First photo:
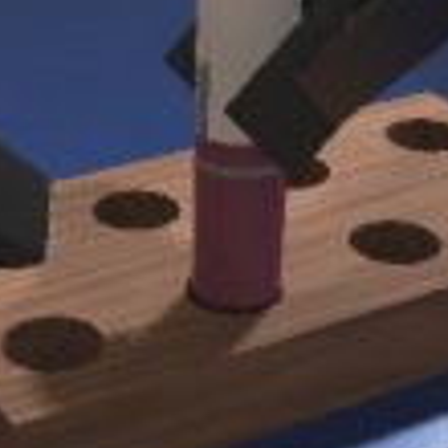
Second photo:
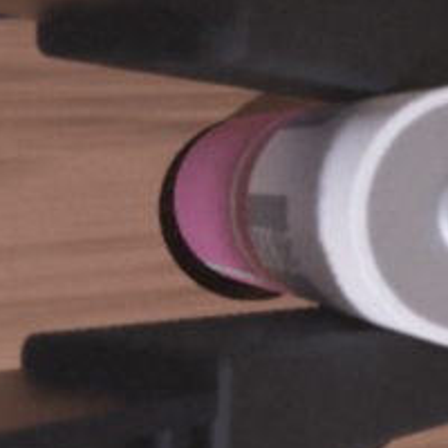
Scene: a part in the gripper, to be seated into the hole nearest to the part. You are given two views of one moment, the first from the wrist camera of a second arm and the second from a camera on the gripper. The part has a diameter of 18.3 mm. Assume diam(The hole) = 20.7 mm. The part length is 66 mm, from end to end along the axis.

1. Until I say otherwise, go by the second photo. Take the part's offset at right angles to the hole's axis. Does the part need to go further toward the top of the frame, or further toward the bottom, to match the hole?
Further toward the bottom
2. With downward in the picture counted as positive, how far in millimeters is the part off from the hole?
-1 mm
